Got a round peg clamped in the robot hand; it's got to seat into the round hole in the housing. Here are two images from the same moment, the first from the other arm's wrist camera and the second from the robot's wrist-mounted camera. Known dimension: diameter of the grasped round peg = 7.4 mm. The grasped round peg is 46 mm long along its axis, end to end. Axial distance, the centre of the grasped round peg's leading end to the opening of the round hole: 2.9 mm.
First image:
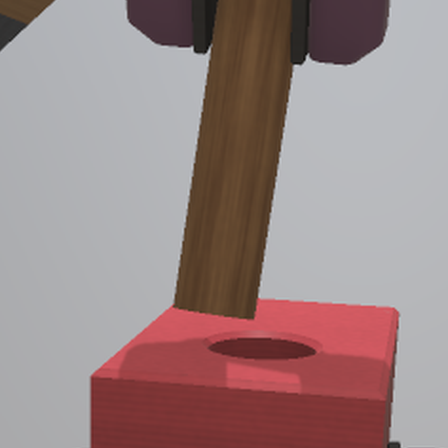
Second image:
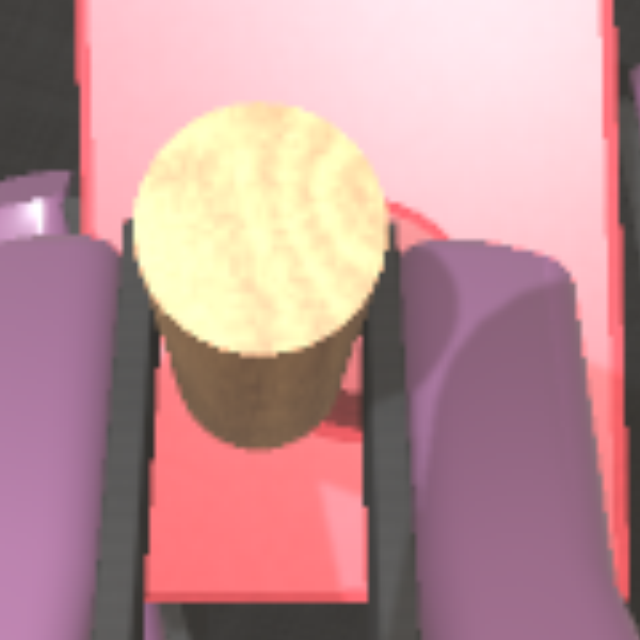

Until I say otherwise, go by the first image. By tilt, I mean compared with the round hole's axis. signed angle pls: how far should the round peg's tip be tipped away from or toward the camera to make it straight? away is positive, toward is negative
+11°
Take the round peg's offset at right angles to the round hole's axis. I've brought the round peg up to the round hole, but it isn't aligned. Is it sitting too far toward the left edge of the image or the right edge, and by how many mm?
The left edge, 4.5 mm
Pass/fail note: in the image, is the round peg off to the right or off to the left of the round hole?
Off to the left
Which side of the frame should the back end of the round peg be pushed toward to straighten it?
Left
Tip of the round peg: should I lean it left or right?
Right.
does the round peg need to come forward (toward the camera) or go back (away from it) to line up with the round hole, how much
back, 0.9 mm
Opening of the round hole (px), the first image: [262, 344]
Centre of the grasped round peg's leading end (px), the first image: [213, 313]
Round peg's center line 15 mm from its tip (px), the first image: [239, 144]
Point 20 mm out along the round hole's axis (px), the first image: [272, 117]
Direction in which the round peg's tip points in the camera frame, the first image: [-0.15, 0.98, 0.10]
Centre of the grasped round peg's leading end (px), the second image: [258, 366]
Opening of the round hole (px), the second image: [358, 319]
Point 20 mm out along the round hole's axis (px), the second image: [333, 372]
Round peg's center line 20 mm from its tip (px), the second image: [259, 319]
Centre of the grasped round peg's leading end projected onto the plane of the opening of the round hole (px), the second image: [264, 358]
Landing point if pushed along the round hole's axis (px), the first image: [212, 345]
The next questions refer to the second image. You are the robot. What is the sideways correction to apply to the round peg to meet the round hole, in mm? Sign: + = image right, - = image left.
+4.2 mm
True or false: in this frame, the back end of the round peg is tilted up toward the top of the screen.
True
